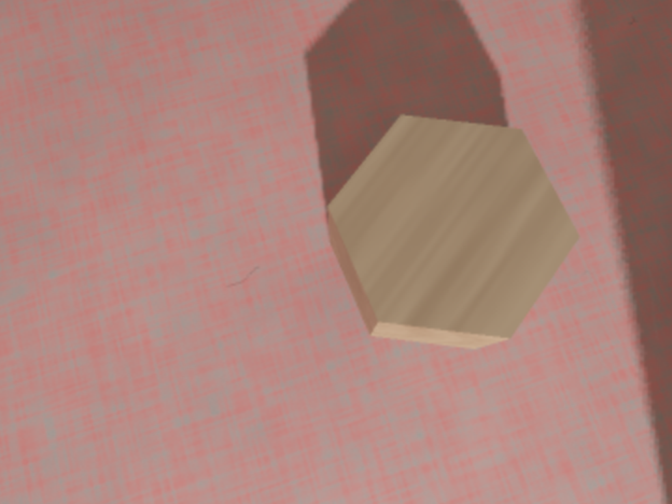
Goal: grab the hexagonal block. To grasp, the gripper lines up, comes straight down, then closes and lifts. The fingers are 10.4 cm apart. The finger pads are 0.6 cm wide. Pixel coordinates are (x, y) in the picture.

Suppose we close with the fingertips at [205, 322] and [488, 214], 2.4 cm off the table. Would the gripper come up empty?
Yes.
